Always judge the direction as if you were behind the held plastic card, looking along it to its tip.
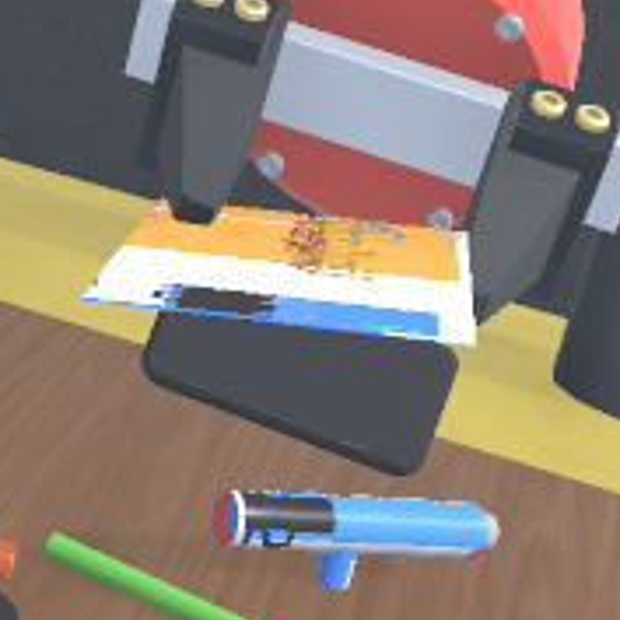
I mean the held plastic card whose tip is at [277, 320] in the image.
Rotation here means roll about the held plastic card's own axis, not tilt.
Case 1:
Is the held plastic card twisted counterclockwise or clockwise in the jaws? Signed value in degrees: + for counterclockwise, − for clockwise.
-12

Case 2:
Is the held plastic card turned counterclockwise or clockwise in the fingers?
Clockwise
